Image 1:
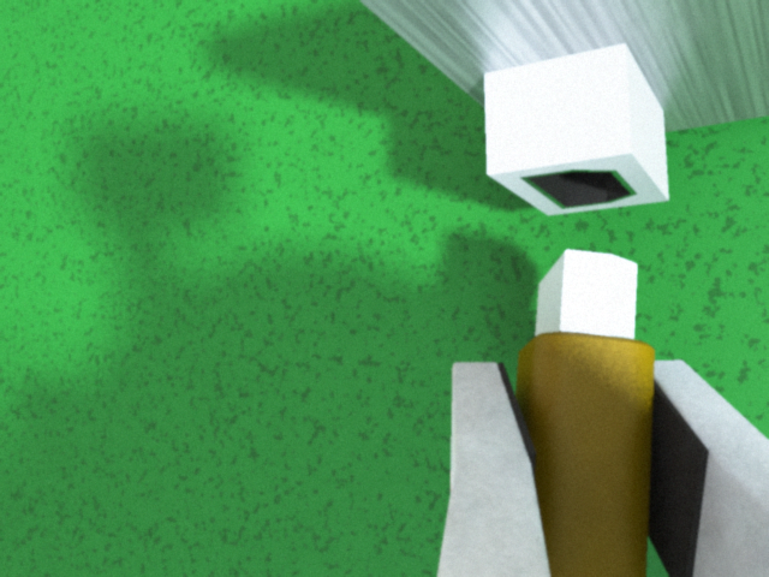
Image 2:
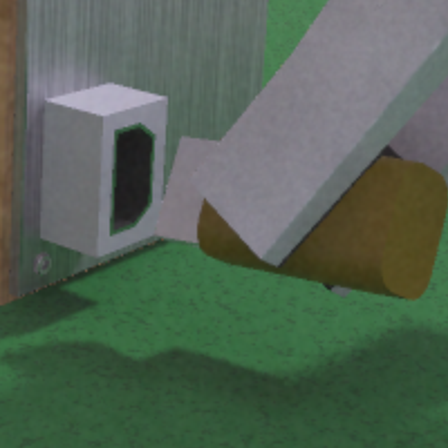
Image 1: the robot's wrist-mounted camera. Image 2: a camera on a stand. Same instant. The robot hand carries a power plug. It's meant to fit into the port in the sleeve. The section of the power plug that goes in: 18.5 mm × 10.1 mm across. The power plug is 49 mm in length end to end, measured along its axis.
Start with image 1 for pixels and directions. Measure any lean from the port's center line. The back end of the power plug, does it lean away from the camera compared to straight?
No
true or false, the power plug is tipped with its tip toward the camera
false
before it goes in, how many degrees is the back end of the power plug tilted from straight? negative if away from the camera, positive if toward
+7°
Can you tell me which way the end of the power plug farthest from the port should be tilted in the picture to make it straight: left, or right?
Right
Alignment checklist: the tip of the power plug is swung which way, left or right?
right
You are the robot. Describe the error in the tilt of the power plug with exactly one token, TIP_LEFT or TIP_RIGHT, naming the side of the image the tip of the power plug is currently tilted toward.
TIP_RIGHT
